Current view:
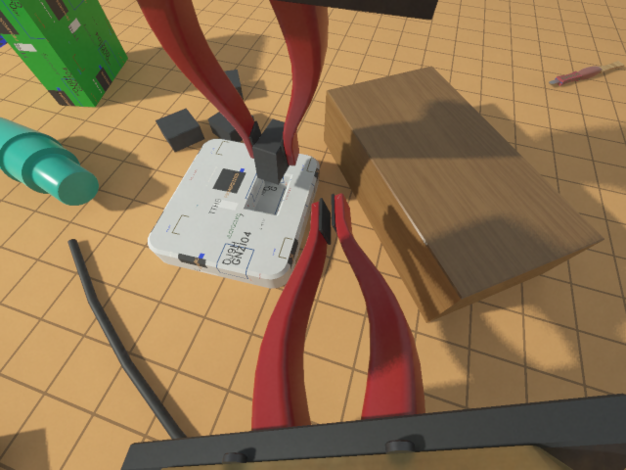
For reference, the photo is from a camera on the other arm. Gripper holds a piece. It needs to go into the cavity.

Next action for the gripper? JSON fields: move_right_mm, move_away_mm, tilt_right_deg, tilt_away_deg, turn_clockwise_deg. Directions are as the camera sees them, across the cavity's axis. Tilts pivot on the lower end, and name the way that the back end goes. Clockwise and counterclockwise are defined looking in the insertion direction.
{"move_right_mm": -6.3, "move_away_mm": -6.5, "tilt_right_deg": -2, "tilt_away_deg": 0, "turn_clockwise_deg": -8}

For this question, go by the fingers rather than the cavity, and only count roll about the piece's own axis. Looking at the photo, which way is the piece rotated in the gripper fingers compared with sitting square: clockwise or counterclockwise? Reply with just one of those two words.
clockwise

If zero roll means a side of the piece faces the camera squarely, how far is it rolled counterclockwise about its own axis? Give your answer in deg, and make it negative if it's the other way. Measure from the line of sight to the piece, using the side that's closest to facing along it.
-28
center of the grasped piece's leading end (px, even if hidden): (276, 167)
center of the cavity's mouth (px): (269, 191)
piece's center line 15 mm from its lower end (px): (275, 146)
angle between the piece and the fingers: 13°
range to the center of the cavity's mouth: 17.0 cm
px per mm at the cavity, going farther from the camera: 1.4
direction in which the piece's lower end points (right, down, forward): [-0.05, 0.52, 0.86]
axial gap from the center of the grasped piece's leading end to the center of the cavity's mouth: 11.1 mm
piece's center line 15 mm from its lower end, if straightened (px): (273, 146)
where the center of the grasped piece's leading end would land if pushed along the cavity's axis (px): (278, 180)
